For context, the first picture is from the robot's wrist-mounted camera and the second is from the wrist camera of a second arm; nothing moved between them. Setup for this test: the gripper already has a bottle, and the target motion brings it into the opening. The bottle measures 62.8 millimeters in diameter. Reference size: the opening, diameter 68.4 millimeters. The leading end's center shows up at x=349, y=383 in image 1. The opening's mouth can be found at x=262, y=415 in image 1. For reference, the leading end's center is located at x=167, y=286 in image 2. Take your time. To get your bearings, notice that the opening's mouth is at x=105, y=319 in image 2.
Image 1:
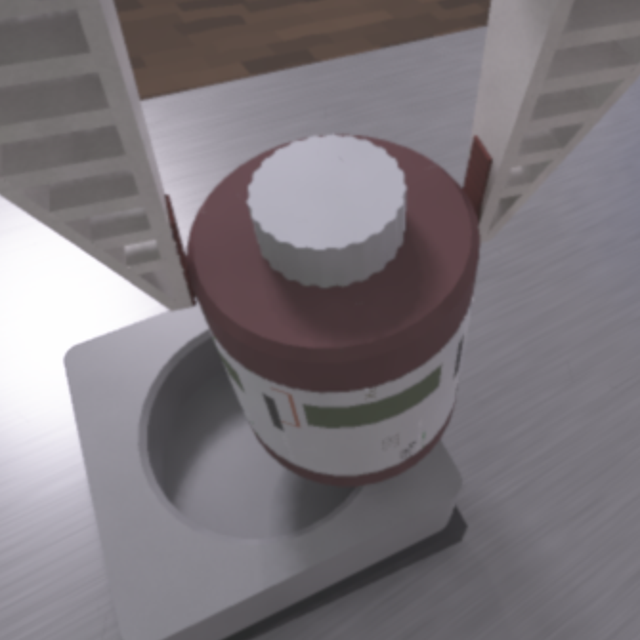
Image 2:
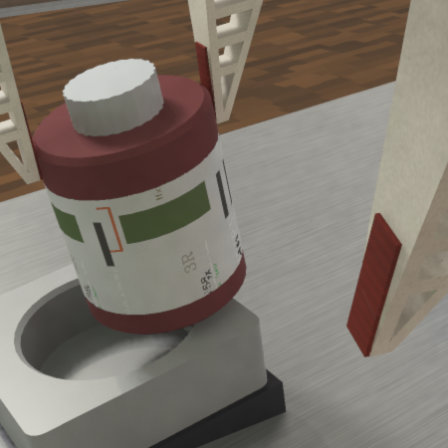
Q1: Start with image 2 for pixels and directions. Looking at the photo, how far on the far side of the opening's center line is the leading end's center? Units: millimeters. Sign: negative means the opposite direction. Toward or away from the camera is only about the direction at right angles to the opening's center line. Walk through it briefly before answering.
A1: Image 2: leading end at x=167, y=286, opening at x=105, y=319
Image 1: leading end at x=349, y=383, opening at x=262, y=415
Let g be the gap along the axis, d the offset away from image 2's camera, and s the offset to the right in image 2
s ≈ 26.1 mm
In image 2 it looks 6.5 mm out along the axis: 0.83 g + 0.55 d - 0.03 s = 6.5
In image 1 it looks 3.0 mm out along the axis: 0.44 g + 0.88 d - 0.19 s = 3.0
Solving: g = 4.2 mm, d = 7.0 mm
So: 7.0
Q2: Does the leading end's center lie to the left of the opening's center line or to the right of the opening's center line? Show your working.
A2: Leading end at x=167, y=286, opening at x=105, y=319
Gap along the axis ≈ 4.0 mm
Pushed straight in, it lands at x=168, y=294
Its miss has a component of 67.3 px right
Scale that way ≈ 2.58 px/mm
Offset = 67.3 / 2.58 = 26.1 mm
So: Right
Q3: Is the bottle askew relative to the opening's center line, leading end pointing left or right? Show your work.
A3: Leading end at x=167, y=286
50 mm back along its center line: x=134, y=171
If it were straight, that would be at x=142, y=168
The difference has a component of 8.7 px left
At about 2.84 px/mm, that's 8.7 / 2.84 = 3.1 mm
Its tail end leans asin(3.1 / 50) = 4° that way, so its leading end points right
So: Right
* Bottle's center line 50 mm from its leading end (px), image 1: x=337, y=286
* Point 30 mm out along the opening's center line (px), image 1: x=251, y=364
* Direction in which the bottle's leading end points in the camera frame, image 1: [0.07, 0.62, 0.78]
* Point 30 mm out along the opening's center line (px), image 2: x=87, y=252
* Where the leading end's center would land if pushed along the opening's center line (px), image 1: x=349, y=389
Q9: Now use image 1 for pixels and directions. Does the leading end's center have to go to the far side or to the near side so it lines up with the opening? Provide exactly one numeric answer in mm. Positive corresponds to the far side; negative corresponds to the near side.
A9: -5.3
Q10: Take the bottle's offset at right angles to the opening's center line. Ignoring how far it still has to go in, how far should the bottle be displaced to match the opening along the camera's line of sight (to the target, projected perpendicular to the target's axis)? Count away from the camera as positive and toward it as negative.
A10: -5.3 mm
